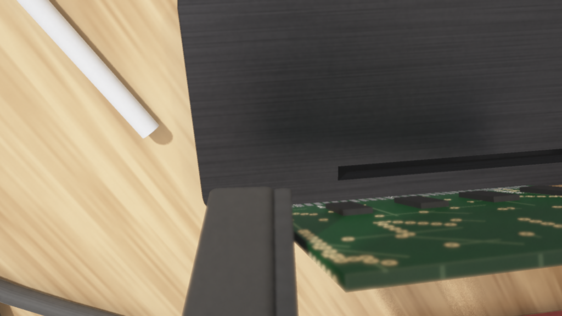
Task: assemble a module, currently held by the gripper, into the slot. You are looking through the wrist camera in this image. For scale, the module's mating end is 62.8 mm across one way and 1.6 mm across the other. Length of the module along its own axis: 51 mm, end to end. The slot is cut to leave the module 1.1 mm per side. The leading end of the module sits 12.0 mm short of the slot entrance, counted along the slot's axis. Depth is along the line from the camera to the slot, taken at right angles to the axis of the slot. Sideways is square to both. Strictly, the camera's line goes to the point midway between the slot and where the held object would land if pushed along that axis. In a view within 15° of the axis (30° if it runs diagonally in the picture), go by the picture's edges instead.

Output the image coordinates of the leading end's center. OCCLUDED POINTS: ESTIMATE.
(404, 198)

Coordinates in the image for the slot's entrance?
(464, 163)

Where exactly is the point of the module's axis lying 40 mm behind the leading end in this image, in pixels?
(553, 229)

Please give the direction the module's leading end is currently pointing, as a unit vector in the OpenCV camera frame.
[-0.17, 0.00, 0.98]

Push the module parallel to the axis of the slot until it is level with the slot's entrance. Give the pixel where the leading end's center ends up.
(386, 177)

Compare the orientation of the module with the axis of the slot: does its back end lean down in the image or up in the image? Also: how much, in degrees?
up, 19 degrees

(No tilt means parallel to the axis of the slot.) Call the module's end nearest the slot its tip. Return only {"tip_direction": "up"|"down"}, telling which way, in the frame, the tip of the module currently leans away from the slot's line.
{"tip_direction": "down"}

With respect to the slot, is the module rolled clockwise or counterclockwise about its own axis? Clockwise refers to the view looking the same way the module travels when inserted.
clockwise

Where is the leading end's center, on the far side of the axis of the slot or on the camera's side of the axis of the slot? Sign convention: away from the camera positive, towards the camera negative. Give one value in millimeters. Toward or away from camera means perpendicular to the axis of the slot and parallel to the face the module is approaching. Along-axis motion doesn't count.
-12.8

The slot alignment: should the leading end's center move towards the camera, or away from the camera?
away
